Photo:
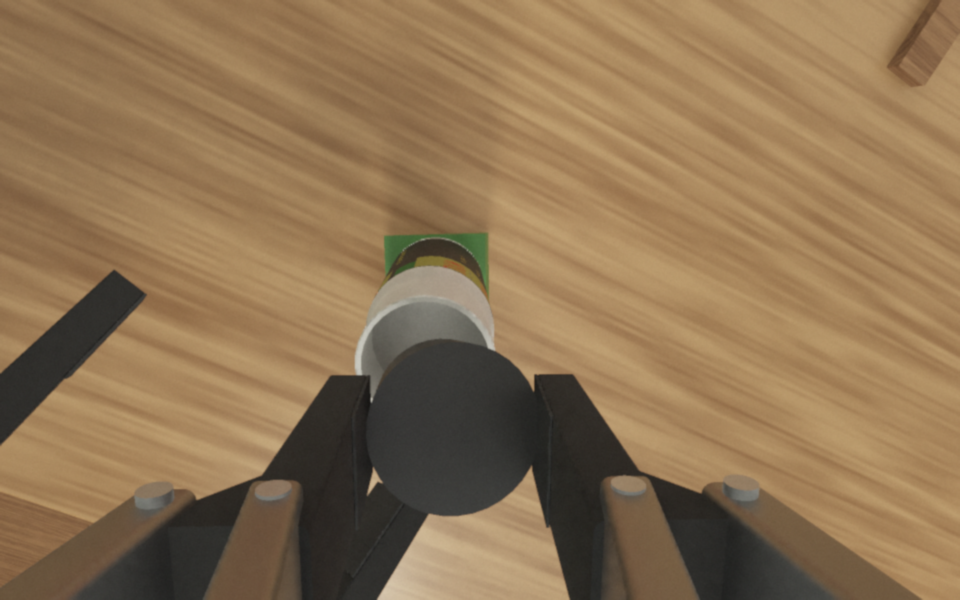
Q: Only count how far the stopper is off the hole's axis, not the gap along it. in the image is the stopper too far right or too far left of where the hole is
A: too far right
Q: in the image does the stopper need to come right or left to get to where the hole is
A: left
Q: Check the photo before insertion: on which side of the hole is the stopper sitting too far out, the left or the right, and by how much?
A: The right, 5 mm
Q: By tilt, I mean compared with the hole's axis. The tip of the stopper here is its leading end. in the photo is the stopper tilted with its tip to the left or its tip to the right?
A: left
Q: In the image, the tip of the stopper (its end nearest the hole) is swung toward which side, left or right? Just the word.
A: left
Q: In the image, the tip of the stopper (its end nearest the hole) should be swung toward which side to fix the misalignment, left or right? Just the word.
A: right
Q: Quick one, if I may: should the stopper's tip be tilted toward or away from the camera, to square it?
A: Toward
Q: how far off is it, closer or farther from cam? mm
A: farther, 3 mm
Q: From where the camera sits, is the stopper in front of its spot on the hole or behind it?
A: behind
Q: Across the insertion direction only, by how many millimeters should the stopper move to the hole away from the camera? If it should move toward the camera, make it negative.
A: -3 mm
